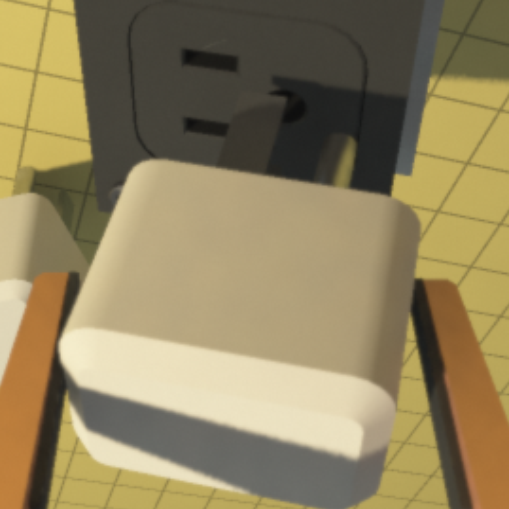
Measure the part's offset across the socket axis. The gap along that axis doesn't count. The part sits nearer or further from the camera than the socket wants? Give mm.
Nearer, 2.0 mm.
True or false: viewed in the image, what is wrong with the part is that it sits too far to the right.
True
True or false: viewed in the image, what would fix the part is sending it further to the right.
False
